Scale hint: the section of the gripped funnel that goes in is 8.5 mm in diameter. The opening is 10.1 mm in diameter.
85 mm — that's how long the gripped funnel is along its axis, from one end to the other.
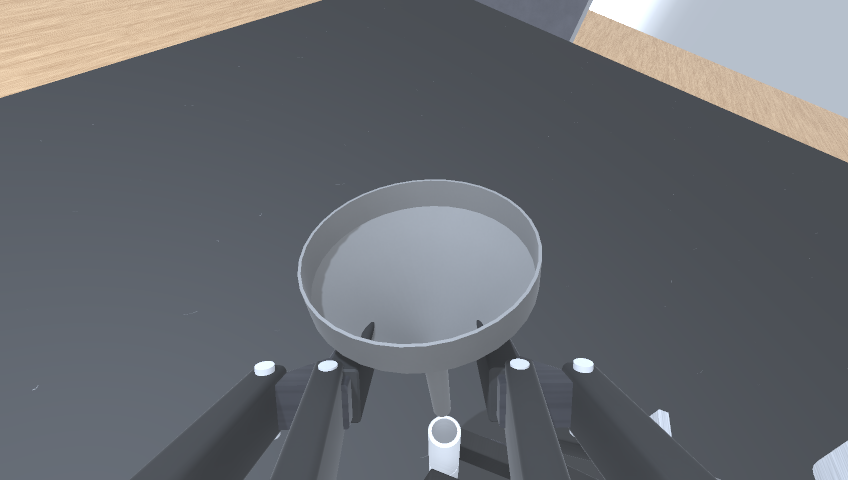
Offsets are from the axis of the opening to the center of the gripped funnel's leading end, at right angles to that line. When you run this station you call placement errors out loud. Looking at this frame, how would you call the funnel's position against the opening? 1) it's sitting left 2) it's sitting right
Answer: 1
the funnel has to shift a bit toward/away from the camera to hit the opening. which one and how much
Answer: toward, 4.6 mm
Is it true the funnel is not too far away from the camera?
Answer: No
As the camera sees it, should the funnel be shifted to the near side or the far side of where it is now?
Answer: the near side
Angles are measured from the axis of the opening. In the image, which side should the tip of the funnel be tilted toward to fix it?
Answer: Left
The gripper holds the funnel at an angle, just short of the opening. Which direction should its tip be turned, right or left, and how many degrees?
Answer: Left, 5 degrees
